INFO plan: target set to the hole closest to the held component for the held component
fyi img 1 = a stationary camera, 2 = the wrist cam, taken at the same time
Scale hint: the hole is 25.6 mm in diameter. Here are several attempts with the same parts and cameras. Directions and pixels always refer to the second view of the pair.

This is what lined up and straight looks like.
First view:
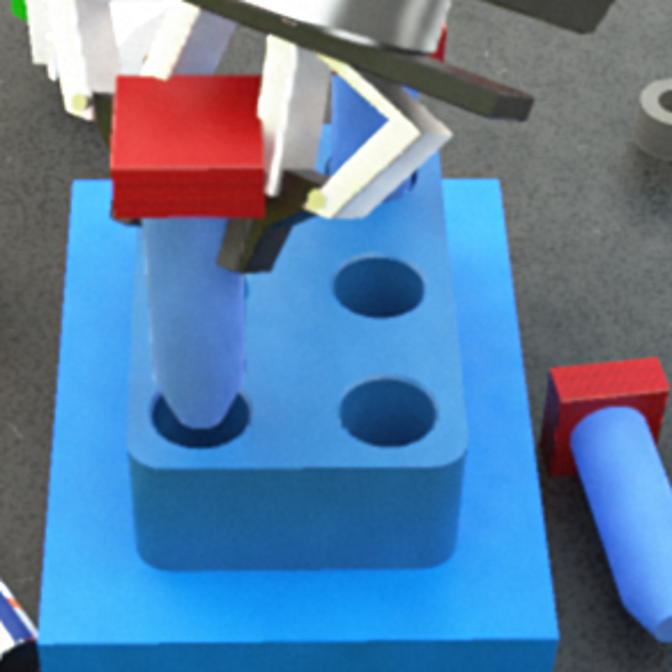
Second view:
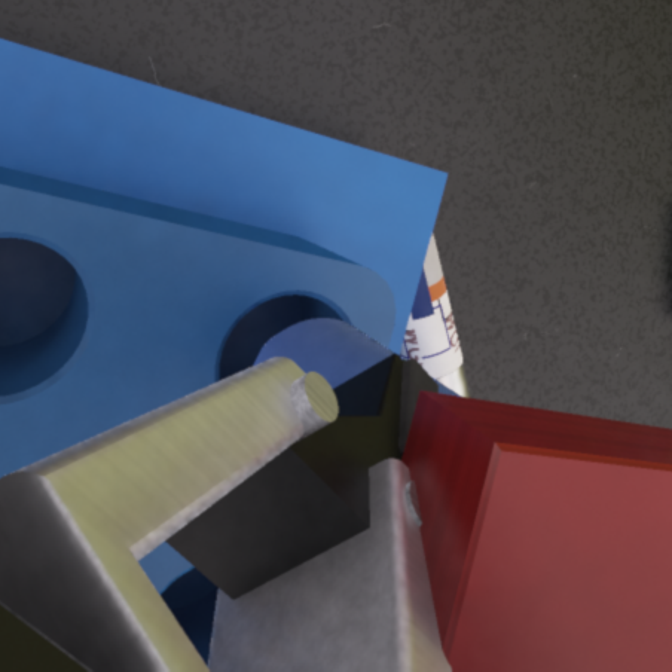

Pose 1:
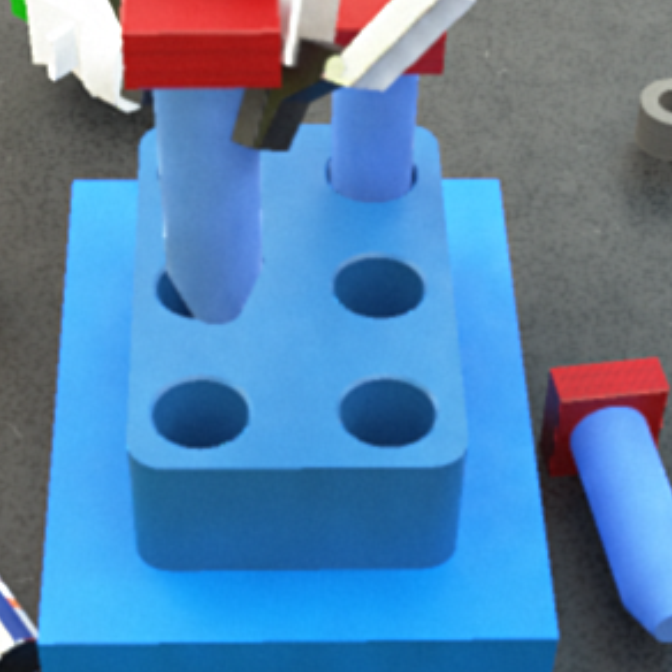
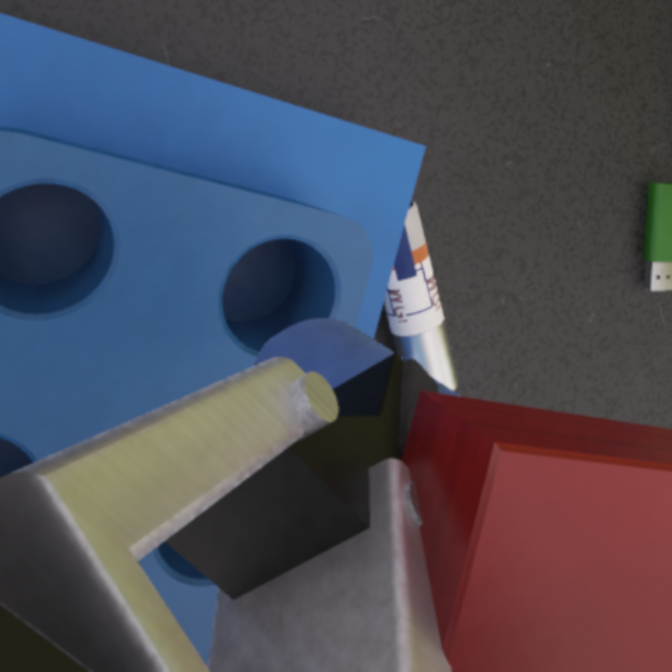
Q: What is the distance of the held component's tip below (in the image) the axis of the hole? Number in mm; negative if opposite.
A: 6.0

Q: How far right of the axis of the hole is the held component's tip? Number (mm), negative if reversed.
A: -6.9

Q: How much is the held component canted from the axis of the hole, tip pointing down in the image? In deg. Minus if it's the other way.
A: 0

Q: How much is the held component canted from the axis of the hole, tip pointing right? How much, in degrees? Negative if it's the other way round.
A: -1

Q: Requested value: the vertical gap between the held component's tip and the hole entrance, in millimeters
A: 29.0

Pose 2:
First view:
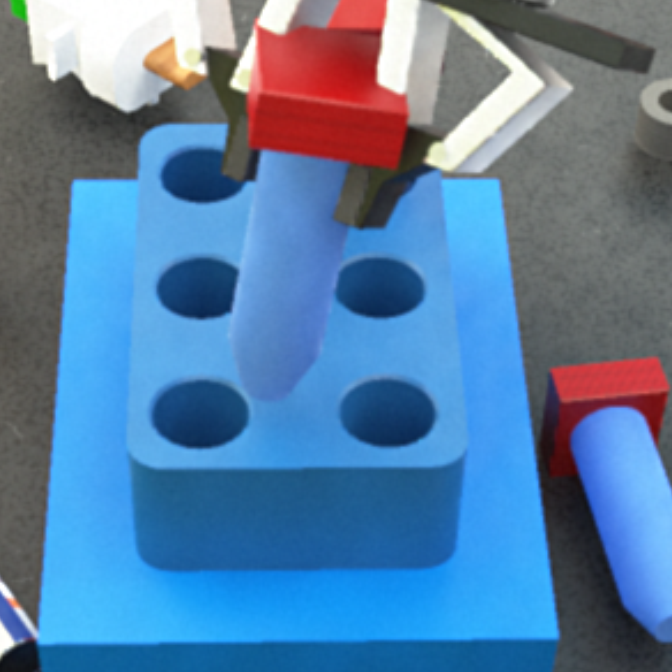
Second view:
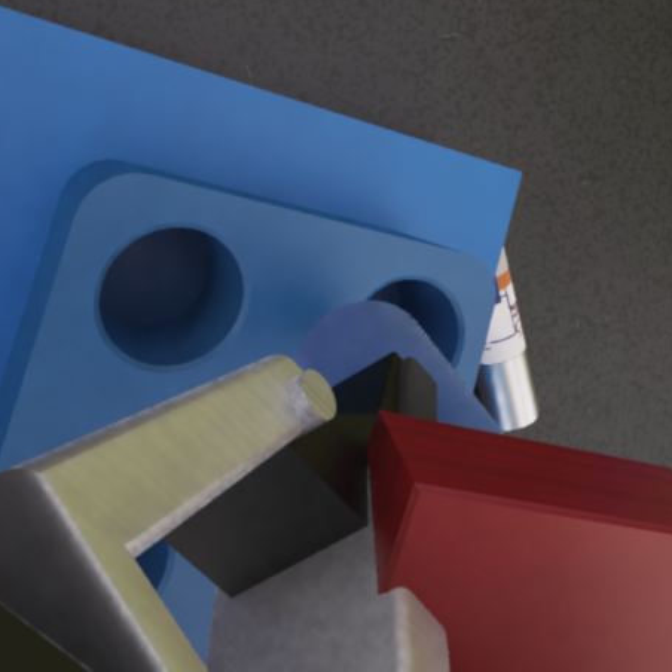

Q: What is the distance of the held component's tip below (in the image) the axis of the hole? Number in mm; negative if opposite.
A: -4.7

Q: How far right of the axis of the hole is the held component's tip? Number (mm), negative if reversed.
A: -16.4

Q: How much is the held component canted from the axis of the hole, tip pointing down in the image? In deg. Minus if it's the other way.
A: -4

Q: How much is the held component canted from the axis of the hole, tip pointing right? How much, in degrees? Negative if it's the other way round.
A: 11

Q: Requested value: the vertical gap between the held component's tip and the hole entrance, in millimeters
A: 8.7

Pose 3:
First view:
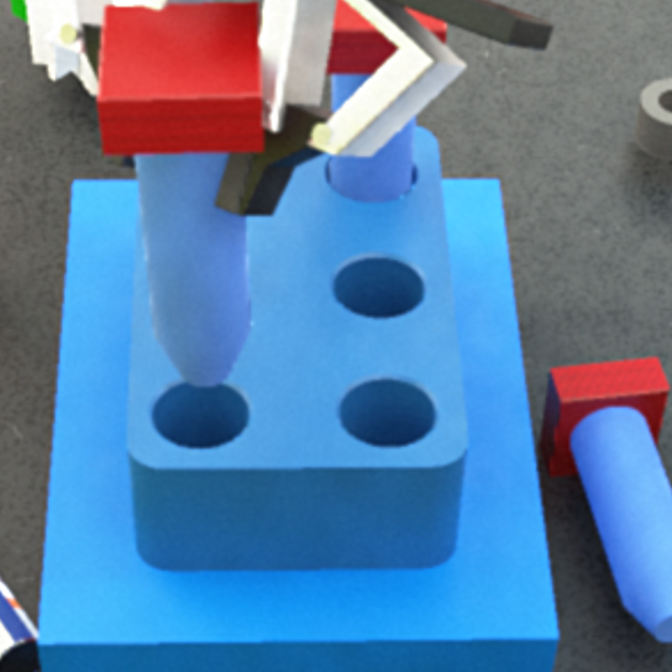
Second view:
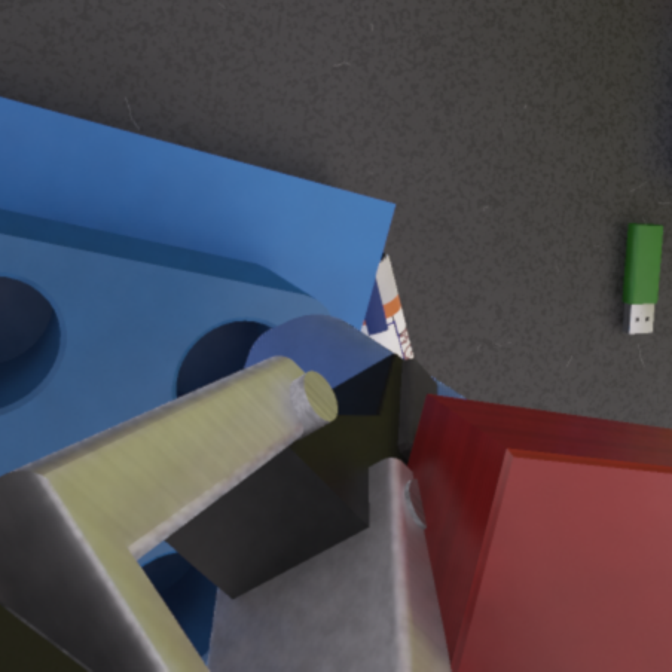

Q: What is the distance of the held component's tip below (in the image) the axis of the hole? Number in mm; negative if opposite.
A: -11.8

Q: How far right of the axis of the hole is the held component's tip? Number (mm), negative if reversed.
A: 1.5

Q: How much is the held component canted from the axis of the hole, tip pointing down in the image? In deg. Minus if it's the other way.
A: -1

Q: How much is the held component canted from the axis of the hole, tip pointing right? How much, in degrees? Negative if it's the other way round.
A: -1

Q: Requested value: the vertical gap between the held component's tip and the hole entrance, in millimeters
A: 26.3

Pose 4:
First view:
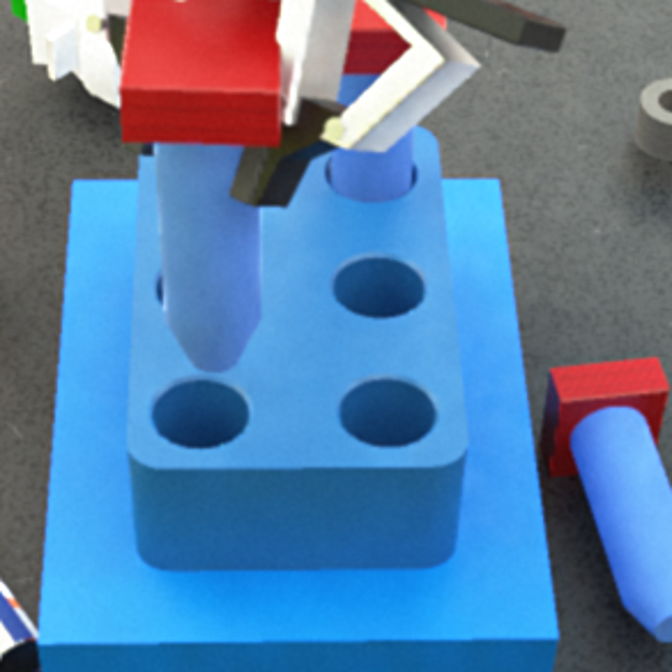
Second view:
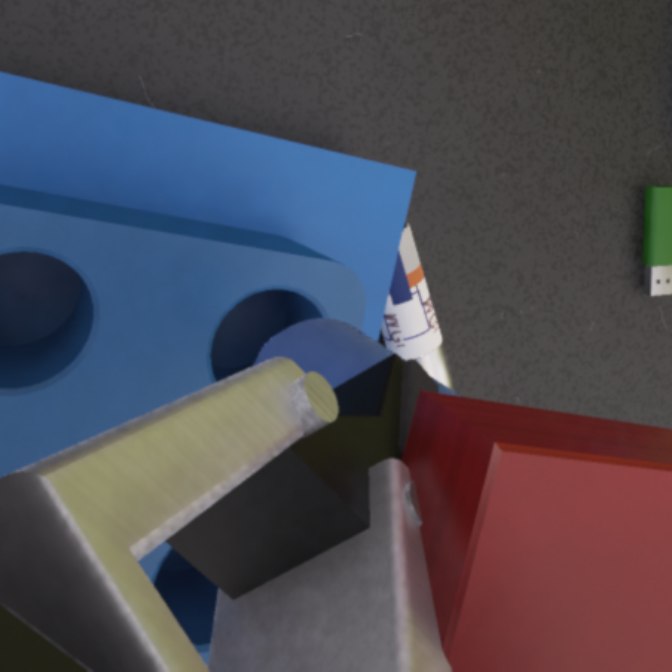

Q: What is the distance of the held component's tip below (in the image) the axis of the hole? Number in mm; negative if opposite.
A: -3.8

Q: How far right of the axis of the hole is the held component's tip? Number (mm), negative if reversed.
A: -3.3

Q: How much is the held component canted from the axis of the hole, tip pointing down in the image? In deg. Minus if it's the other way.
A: 0

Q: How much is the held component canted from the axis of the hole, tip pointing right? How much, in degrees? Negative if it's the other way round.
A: 0

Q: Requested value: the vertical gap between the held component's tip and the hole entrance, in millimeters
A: 22.6

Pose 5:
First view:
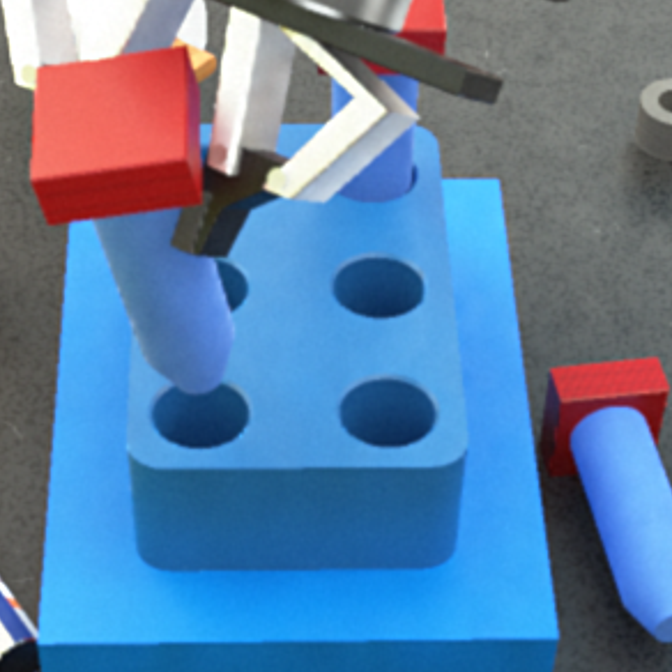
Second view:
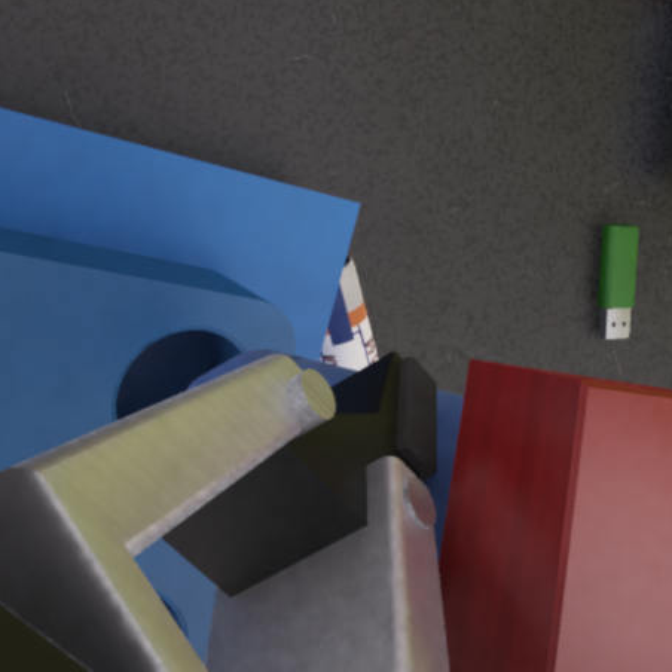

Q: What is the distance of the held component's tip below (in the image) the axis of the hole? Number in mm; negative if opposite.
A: -2.6

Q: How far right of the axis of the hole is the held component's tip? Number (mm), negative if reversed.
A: 0.5

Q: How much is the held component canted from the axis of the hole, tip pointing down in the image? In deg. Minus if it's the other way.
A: 5

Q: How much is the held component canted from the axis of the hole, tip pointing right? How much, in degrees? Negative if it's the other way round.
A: -12

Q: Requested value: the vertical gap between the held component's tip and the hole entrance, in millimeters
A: 16.1
